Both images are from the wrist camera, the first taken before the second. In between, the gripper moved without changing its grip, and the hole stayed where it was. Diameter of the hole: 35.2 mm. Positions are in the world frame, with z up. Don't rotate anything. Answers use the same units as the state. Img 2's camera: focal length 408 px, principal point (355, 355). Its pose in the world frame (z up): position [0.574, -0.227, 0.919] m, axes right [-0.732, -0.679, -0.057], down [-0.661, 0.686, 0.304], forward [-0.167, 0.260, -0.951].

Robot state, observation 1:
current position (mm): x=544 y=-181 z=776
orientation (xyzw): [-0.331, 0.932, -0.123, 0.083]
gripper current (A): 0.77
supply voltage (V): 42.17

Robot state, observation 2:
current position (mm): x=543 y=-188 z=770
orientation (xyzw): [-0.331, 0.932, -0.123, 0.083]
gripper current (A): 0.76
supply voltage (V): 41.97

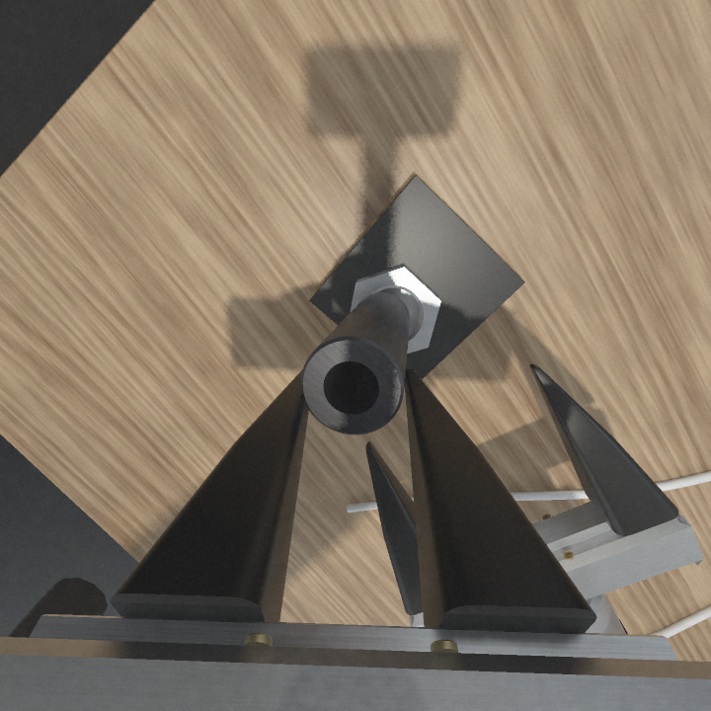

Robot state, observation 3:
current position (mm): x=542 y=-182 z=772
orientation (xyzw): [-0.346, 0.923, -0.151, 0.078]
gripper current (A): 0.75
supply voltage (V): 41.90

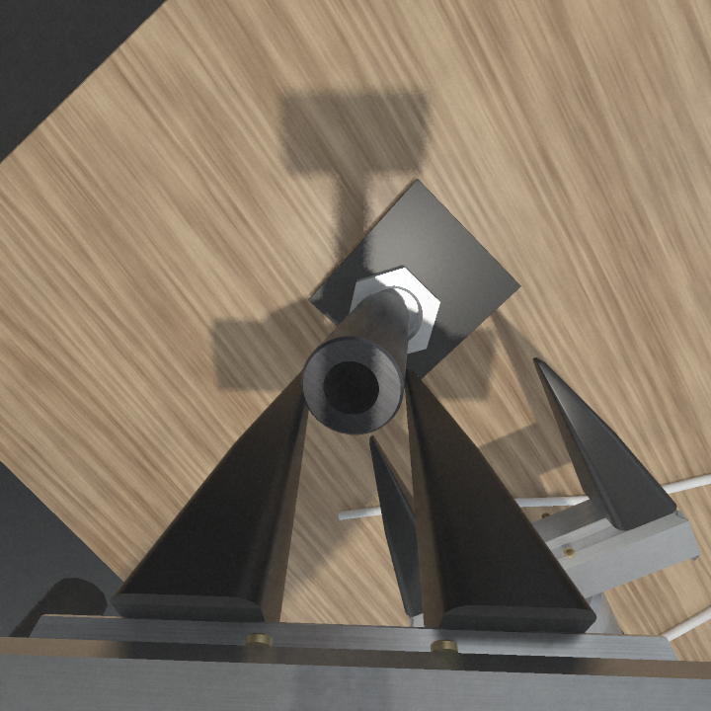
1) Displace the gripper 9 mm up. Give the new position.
x=542 y=-182 z=781
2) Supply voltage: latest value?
41.90 V
